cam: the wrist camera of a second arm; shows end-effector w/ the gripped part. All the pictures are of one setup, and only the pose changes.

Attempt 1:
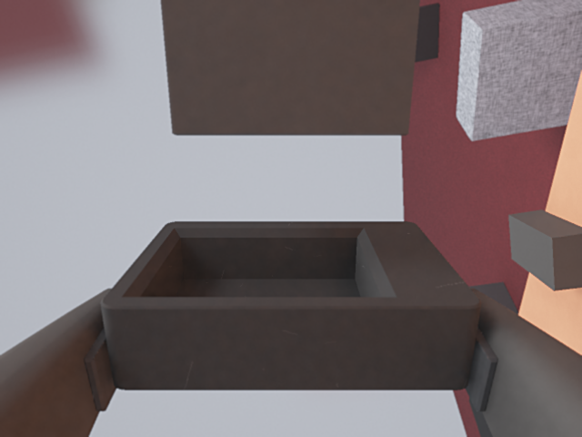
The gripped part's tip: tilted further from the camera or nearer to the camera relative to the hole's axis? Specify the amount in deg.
0°

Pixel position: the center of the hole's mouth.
[264, 256]

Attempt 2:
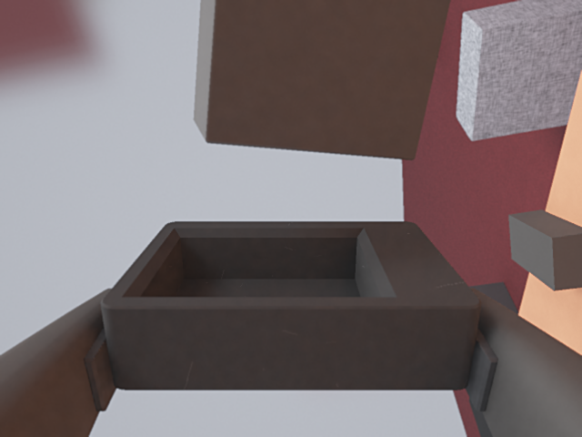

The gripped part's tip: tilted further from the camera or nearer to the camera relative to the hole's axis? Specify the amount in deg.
0°

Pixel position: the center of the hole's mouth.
[264, 256]

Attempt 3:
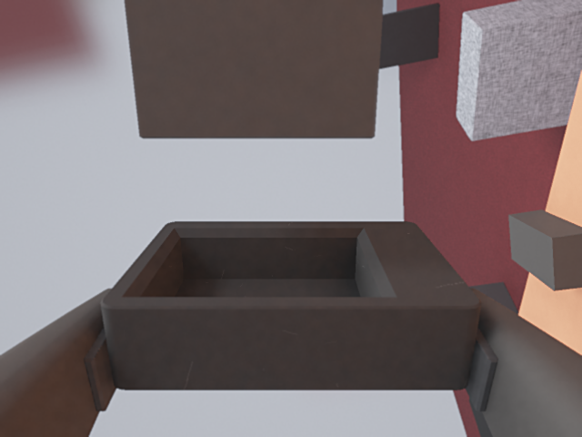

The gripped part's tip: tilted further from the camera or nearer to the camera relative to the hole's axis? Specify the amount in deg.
0°

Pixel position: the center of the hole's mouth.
[264, 256]

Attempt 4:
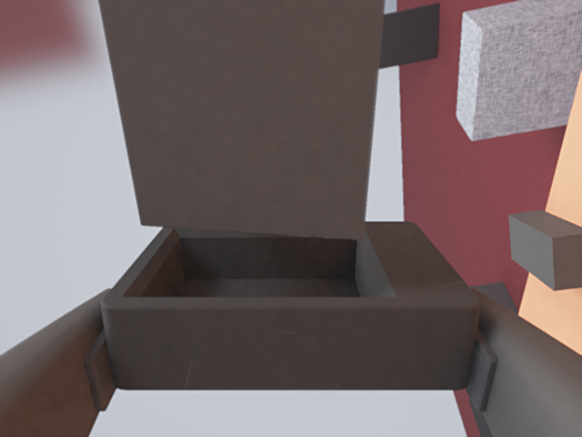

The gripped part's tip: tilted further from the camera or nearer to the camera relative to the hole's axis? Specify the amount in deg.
9° further

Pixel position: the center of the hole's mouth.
[264, 256]

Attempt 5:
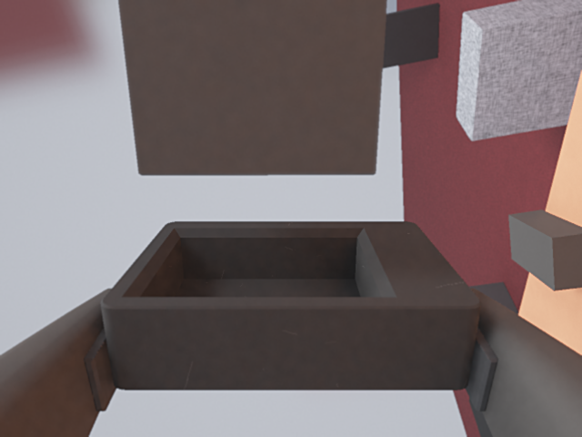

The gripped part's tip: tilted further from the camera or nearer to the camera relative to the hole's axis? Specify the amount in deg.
0°

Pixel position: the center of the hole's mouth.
[264, 256]

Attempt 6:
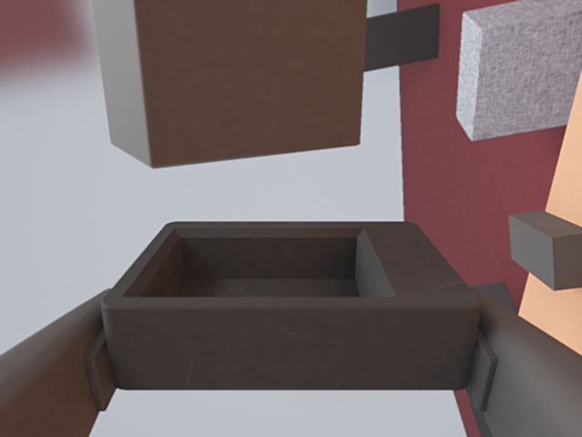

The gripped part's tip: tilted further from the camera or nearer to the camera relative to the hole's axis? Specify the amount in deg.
0°

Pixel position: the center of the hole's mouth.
[264, 256]

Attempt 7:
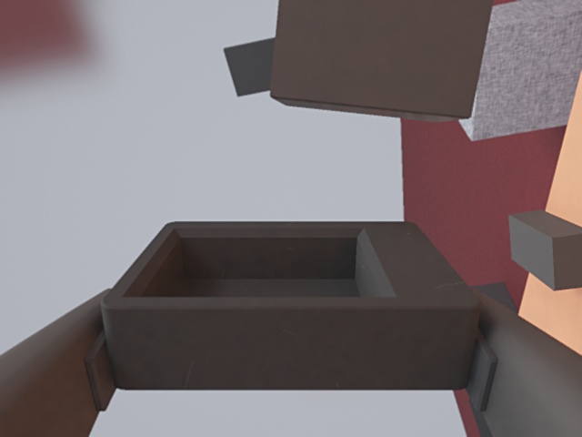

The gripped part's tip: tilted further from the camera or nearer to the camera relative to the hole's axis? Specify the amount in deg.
7° nearer

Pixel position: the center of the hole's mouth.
[264, 256]
